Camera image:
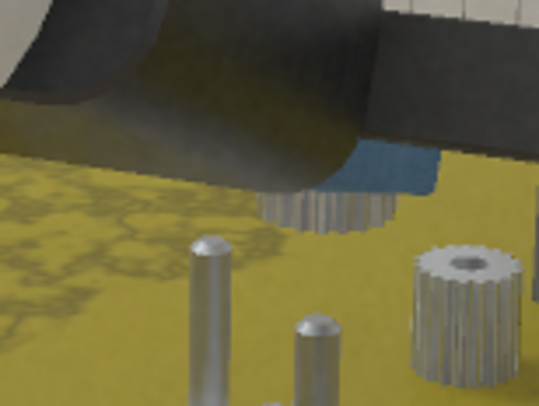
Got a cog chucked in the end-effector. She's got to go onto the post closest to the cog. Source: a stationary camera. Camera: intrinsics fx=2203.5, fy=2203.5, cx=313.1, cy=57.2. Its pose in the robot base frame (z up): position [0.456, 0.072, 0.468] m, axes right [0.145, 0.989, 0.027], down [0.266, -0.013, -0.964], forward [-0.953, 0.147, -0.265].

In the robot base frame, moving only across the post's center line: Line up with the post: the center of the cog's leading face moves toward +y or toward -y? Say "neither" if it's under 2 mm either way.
neither

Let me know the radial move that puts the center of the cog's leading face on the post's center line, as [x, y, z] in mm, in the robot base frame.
[-0.7, -0.7, 0.0]

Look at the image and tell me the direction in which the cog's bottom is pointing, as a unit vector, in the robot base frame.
[0.00, 0.00, -1.00]

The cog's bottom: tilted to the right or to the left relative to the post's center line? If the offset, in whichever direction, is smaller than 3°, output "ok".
ok

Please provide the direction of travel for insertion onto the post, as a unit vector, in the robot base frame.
[0.00, 0.00, -1.00]

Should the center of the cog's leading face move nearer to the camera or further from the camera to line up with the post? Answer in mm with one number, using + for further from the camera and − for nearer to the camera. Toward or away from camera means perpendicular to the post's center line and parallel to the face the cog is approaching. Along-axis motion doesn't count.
0.6

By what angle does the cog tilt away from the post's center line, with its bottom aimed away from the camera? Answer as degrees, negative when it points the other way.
0.0
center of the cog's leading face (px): (326, 211)
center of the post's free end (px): (318, 319)
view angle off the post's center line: 67.9°
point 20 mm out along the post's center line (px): (321, 205)
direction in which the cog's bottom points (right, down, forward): [-0.03, 0.96, 0.27]
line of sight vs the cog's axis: 70.7°
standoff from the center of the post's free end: 19.2 mm
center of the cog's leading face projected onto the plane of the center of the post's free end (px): (323, 320)
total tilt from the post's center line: 0.0°
